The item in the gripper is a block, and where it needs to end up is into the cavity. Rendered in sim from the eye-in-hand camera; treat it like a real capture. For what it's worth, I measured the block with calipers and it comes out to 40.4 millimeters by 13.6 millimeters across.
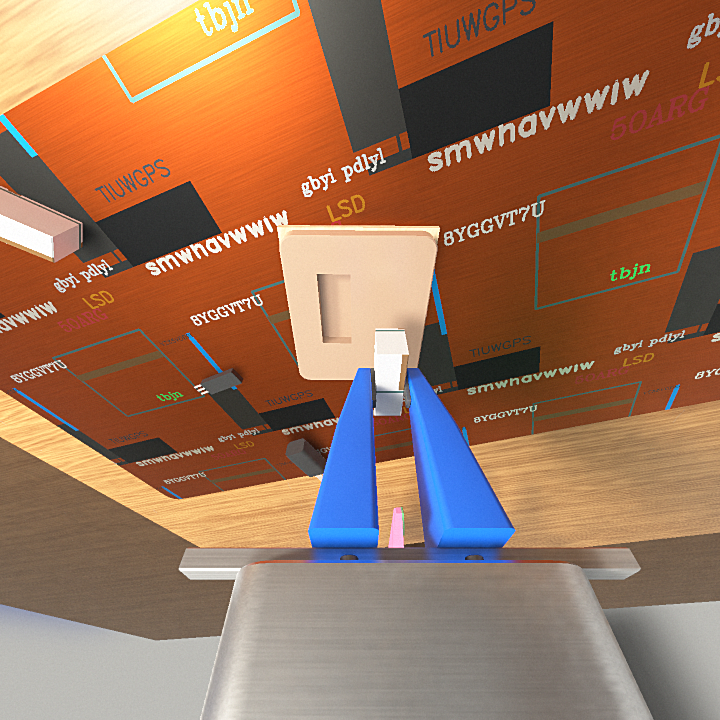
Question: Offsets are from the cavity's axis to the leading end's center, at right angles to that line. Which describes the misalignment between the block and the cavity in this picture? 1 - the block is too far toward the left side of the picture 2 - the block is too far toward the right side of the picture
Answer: 2

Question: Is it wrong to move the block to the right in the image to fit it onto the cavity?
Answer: Yes

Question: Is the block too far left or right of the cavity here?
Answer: right

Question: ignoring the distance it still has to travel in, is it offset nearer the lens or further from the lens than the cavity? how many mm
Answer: further from the lens, 13 mm

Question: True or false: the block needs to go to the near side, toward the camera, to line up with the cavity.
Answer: True

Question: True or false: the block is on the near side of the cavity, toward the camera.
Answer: False
